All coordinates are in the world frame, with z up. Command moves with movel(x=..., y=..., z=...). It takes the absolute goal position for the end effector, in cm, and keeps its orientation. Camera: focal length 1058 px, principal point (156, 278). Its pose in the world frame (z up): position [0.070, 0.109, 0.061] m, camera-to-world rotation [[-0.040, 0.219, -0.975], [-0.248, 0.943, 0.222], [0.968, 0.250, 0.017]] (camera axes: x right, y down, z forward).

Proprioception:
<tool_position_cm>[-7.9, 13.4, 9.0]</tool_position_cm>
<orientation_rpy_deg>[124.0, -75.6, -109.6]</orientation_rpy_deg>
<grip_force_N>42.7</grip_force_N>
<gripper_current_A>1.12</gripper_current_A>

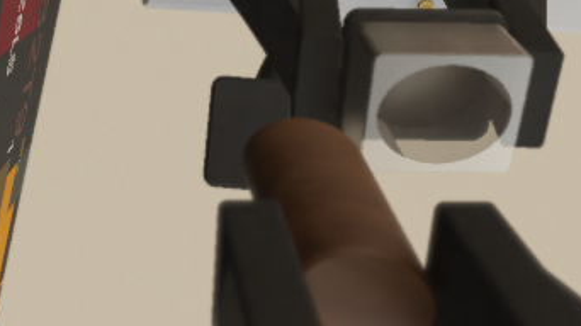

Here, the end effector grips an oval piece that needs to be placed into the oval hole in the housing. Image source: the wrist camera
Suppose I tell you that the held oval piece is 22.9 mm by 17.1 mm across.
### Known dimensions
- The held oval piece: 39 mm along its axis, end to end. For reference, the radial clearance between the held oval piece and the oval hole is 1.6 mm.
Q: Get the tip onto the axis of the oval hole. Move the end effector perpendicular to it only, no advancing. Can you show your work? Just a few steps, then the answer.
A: Now at [-7.9, 13.4, 9.0]
Move by [-0.3, -0.5, 3.1]
x: -7.9 - 0.3 = -8.2
y: 13.4 - 0.5 = 12.9
z: 9.0 + 3.1 = 12.1
Answer: movel(x=-8.2, y=12.9, z=12.1)

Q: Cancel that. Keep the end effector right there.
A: movel(x=-7.9, y=13.4, z=9.0)

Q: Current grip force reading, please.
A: 42.7 N
